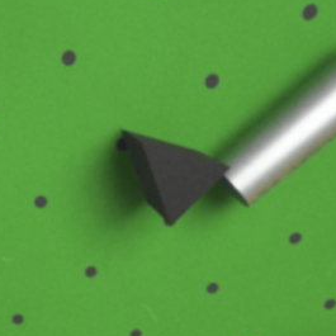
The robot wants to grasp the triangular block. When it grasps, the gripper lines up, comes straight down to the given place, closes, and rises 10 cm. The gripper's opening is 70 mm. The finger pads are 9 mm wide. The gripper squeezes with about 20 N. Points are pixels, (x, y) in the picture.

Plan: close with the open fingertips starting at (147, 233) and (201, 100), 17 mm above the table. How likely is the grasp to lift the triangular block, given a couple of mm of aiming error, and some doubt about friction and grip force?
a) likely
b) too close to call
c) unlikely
a
